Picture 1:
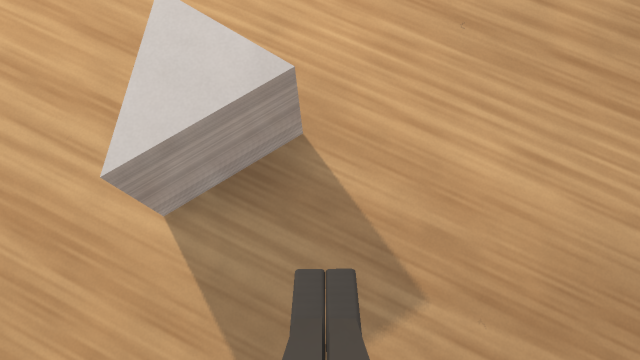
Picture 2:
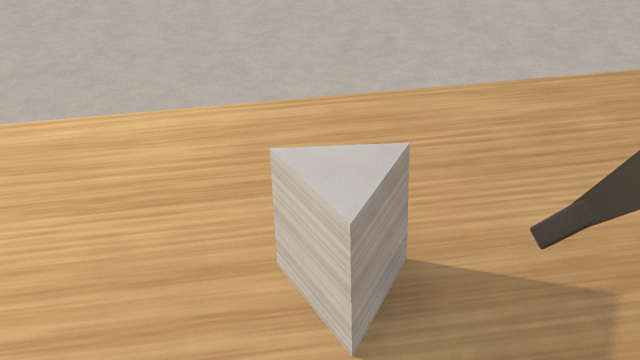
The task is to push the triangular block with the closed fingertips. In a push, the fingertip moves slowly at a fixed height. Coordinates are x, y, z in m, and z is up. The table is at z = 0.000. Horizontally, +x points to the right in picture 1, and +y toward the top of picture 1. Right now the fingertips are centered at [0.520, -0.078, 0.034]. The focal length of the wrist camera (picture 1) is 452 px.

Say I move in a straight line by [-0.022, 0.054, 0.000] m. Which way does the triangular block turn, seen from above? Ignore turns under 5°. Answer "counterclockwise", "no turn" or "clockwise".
counterclockwise
